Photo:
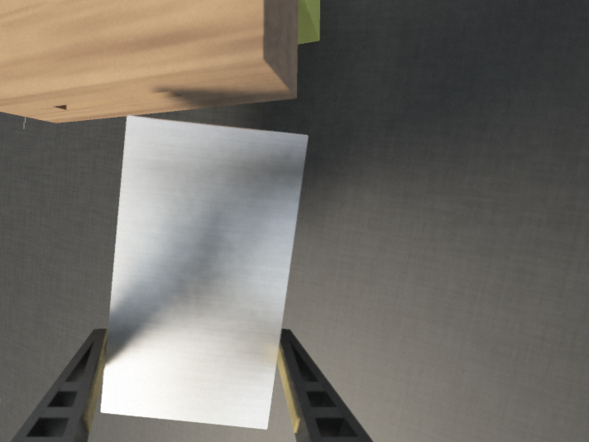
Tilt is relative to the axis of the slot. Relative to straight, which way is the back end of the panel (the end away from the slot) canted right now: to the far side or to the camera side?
Far side

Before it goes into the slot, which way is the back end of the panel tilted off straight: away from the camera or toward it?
The back end is tilted 3° away from the camera.

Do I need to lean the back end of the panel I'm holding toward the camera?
Yes.

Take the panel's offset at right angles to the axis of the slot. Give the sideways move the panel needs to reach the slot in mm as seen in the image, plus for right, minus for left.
-28.1 mm

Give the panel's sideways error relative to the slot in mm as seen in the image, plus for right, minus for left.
+28.1 mm

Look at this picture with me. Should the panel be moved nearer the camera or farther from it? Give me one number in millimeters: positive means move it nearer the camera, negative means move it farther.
-24.8 mm

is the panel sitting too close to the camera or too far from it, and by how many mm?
too close to the camera, 24.8 mm

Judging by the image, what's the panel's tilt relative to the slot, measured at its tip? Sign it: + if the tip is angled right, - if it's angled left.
6°

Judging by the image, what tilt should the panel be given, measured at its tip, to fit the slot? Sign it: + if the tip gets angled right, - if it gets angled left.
-6°

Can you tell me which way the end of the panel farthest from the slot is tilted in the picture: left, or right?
Left
